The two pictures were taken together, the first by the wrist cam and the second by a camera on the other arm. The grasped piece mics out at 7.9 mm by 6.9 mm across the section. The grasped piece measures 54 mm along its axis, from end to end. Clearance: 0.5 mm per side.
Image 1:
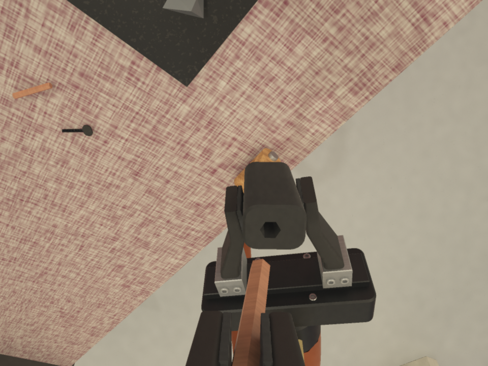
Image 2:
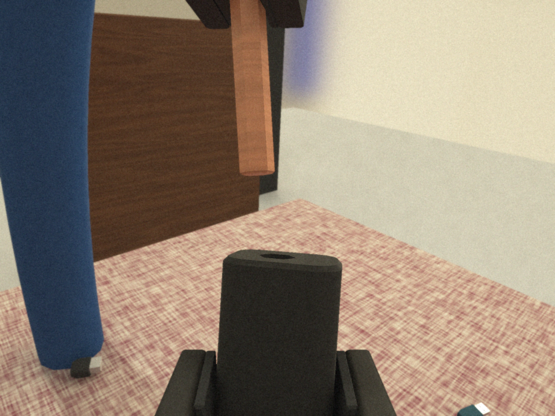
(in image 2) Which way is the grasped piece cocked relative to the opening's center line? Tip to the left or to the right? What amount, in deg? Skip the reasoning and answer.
Right, 7 degrees

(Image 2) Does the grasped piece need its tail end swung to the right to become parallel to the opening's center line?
Yes

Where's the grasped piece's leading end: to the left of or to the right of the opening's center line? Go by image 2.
Left

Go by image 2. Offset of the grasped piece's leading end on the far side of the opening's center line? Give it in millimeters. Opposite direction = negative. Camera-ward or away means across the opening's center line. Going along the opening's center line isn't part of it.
-4.8

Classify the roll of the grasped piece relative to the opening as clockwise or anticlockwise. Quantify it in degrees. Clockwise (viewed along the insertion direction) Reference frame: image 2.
Anticlockwise, 17 degrees

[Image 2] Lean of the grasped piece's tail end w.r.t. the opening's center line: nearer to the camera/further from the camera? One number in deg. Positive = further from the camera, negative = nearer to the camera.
1

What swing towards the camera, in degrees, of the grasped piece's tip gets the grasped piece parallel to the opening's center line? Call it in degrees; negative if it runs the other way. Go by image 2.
-1

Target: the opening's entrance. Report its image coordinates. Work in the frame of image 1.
(270, 230)

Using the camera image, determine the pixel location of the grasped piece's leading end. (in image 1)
(260, 266)

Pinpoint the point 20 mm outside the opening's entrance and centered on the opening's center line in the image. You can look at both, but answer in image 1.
(273, 255)

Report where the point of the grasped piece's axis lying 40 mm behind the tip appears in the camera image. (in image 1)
(247, 347)

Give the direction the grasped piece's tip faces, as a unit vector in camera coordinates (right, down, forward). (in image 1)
[0.14, -0.36, 0.92]

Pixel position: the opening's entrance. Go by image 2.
(277, 256)

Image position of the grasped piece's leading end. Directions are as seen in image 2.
(257, 174)

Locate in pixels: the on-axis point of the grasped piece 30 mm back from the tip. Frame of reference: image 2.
(249, 41)

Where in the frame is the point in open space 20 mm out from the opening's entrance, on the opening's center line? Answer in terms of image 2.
(282, 173)

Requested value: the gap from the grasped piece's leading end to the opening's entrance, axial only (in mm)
19.0 mm

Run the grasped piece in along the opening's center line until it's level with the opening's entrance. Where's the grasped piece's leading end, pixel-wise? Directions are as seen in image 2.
(252, 257)

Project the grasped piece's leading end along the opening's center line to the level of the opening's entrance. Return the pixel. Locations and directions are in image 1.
(259, 241)

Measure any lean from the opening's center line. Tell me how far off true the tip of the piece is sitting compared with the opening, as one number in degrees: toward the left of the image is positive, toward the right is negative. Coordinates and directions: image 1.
-7°

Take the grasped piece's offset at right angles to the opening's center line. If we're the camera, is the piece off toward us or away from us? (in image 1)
away from us
